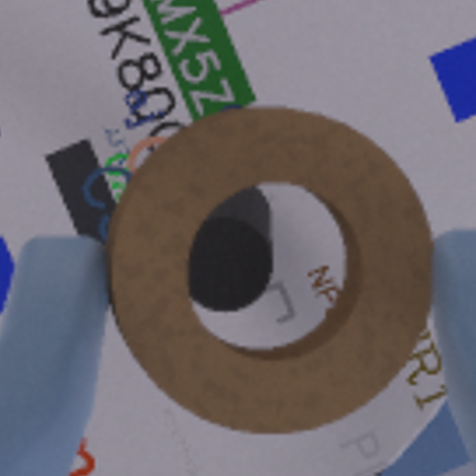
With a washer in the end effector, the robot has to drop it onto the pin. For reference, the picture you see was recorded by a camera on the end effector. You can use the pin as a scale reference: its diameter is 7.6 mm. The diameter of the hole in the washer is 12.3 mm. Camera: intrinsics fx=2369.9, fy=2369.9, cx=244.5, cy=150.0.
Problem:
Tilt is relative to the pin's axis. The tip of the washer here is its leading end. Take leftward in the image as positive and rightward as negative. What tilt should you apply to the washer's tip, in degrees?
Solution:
-9°

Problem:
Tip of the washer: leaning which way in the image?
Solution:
Left

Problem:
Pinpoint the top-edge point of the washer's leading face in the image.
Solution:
(261, 105)

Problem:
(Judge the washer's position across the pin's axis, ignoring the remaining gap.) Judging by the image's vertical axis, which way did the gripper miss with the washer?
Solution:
Up

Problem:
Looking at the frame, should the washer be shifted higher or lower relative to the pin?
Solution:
Lower

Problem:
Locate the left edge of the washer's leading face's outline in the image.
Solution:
(104, 265)

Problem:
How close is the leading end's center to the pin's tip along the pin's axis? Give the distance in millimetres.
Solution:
Can't tell exactly when looking along the axis: about 2 to 22 mm. A look from the side would help.

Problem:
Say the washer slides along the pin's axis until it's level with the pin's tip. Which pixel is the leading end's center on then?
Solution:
(261, 240)

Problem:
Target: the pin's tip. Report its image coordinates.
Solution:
(224, 264)

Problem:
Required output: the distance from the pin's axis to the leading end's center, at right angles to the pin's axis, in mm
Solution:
3
